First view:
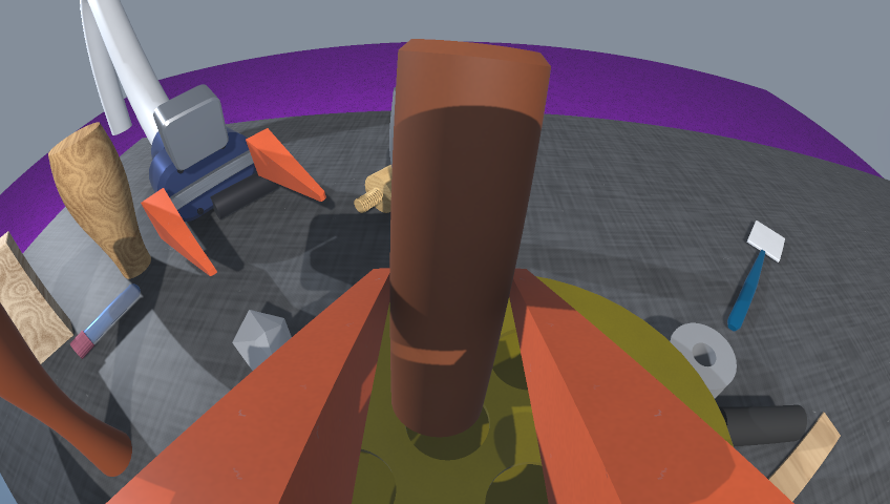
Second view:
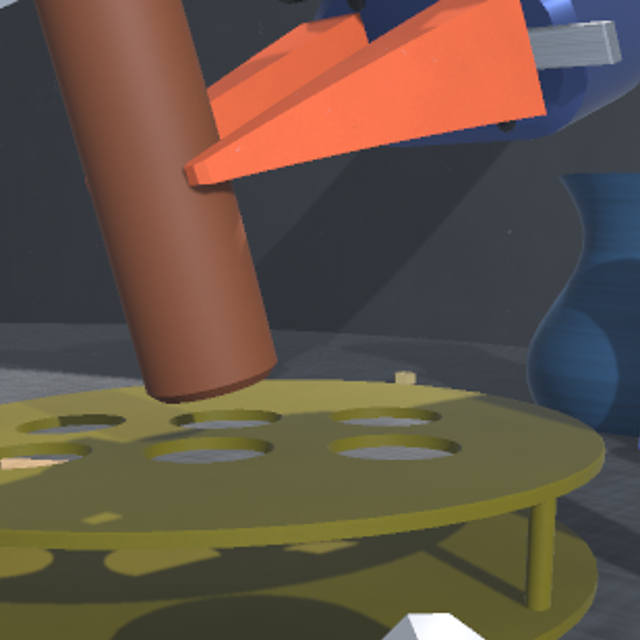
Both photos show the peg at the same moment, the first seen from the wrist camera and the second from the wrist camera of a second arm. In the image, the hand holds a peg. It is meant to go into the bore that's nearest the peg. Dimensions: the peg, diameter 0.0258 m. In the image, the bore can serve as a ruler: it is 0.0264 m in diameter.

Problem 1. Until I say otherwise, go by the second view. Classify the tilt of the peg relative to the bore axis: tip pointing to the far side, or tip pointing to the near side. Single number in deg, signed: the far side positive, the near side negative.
4
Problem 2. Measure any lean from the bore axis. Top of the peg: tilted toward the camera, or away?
Toward
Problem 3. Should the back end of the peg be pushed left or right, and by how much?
Right, 11°
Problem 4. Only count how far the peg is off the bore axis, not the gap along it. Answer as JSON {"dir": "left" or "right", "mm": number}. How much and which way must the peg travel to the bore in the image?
{"dir": "left", "mm": 2}
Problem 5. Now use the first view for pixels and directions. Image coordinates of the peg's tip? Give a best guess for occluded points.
[436, 403]
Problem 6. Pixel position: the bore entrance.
[447, 421]
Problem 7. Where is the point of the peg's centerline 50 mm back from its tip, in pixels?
[453, 252]
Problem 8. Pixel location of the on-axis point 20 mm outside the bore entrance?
[447, 392]
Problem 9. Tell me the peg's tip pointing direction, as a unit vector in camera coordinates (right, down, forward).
[-0.09, 0.86, 0.50]
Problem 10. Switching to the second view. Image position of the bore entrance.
[207, 449]
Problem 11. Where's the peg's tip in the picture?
[214, 385]
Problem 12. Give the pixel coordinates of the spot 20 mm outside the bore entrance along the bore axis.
[202, 347]
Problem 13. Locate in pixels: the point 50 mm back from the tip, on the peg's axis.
[145, 132]
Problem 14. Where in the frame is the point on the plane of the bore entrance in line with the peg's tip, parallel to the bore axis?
[217, 450]
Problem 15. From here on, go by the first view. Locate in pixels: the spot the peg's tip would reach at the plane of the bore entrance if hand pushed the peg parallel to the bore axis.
[437, 420]
